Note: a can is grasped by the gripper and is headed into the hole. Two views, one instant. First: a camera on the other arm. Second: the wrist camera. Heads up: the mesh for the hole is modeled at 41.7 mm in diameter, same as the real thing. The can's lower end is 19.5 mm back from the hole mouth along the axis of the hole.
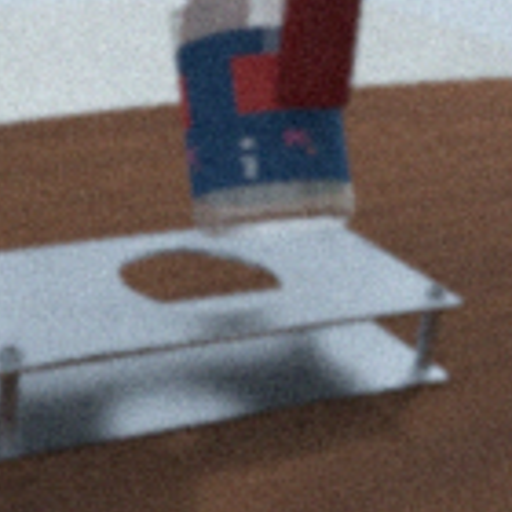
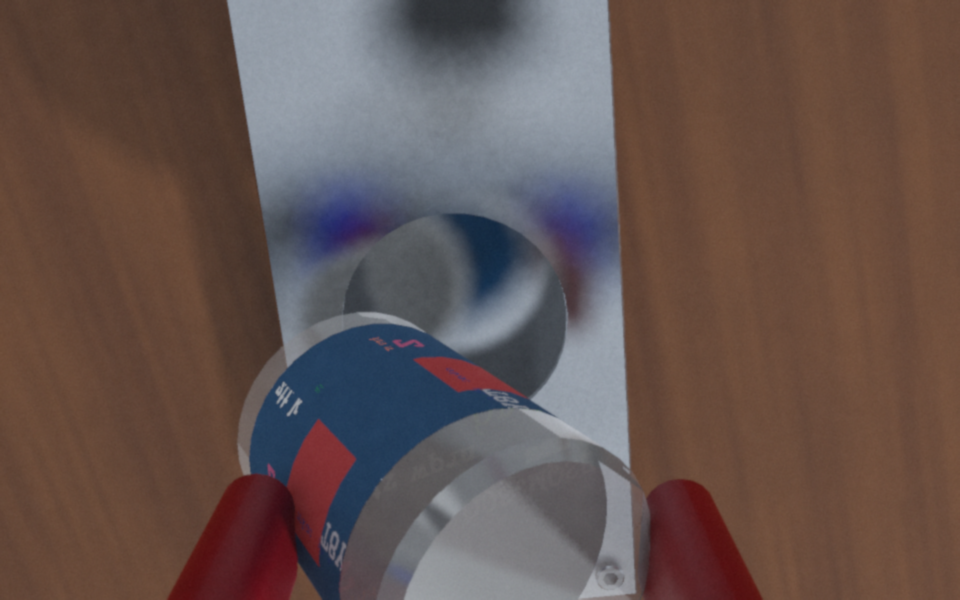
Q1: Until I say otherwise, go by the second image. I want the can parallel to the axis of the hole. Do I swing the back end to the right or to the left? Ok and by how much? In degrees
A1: left, 28 degrees
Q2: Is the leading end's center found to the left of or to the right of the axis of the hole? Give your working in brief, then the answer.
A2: Leading end at (349, 419), hole at (455, 324)
Gap along the axis ≈ 19.5 mm
Pushed straight in, it lands at (360, 376)
Its miss has a component of 85.2 px to the left
Scale that way ≈ 5.39 px/mm
Offset = 85.2 / 5.39 = 15.8 mm
Final answer: left
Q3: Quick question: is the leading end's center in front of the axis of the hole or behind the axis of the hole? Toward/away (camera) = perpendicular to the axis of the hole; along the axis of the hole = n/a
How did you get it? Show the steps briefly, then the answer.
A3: The second image: leading end at (349, 419), hole at (455, 324)
The first image: leading end at (275, 228), hole at (199, 277)
Let g be the gap along the axis, d the offset away from the second image's camera, and s the offset to the right in the second image
s ≈ -15.8 mm
In the second image it looks 16.1 mm out along the axis: 0.32 g + 0.94 d + 0.14 s = 16.1
In the first image it looks 13.8 mm out along the axis: 0.93 g + 0.11 d + 0.36 s = 13.8
Solving: g = 19.4 mm, d = 12.9 mm
Final answer: behind
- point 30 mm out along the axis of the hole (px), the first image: (210, 165)
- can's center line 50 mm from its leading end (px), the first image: (249, 27)
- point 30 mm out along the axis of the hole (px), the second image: (454, 386)
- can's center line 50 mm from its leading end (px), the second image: (503, 571)
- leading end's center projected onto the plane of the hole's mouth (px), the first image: (266, 302)
